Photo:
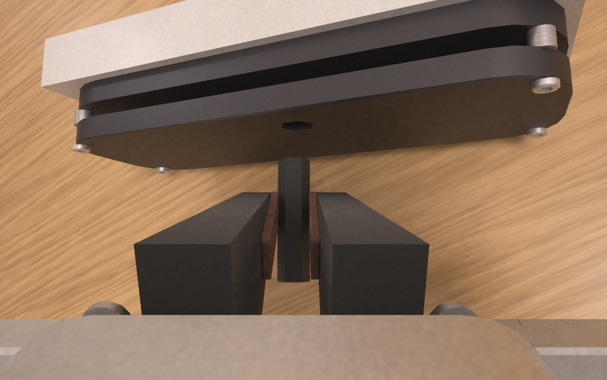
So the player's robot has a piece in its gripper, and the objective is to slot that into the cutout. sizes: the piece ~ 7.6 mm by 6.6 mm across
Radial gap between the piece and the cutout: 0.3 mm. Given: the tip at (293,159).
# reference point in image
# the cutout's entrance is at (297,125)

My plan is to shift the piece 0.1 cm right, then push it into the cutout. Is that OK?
No. Twist the piece 24 deg counterclockwise, as seen from its back end. Then make that move, and guide it straight in.
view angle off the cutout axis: 73 deg
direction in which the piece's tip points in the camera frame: [0.00, -0.99, 0.16]
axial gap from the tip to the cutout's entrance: 0.8 cm
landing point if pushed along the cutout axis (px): (294,125)
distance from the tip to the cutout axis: 0.1 cm
